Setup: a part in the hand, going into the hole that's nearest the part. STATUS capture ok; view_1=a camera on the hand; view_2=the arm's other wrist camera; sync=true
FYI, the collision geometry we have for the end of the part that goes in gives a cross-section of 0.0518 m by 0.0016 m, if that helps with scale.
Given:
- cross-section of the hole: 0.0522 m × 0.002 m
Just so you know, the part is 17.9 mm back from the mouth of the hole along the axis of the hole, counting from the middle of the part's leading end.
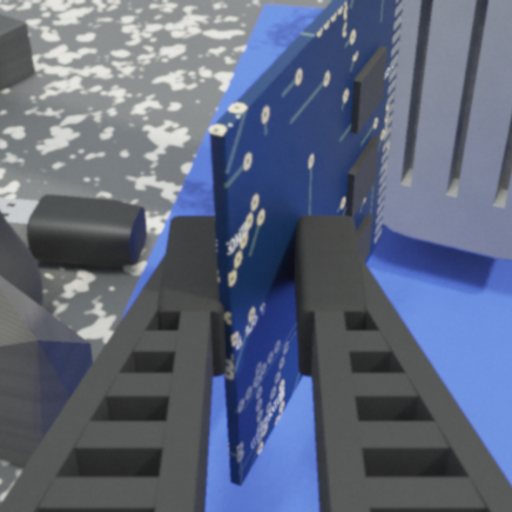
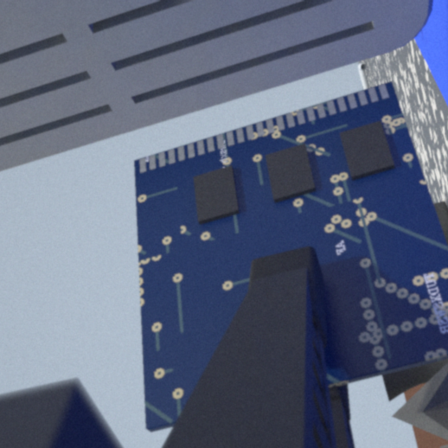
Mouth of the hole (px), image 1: (420, 55)
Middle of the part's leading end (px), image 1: (388, 103)
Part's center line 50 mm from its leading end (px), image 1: (253, 301)
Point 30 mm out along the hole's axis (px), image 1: (363, 140)
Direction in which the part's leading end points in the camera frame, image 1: [0.41, -0.60, 0.69]
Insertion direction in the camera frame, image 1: [0.41, -0.59, 0.70]
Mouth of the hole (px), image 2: (250, 63)
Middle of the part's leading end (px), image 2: (260, 124)
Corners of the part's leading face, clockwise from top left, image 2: (136, 158), (388, 81), (389, 88), (140, 164)
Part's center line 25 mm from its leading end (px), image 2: (278, 225)
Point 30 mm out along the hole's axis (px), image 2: (268, 170)
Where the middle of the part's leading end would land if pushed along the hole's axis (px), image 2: (250, 63)
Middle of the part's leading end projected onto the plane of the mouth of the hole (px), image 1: (421, 56)
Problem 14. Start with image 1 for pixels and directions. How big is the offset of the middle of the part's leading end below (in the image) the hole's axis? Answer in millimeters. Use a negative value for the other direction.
0.0
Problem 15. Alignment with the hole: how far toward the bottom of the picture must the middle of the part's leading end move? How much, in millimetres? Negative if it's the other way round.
0.0
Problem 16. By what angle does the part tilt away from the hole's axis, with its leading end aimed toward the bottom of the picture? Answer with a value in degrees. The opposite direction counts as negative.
-1
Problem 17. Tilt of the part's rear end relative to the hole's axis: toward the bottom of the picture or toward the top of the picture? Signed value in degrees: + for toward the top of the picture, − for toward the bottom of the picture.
-1
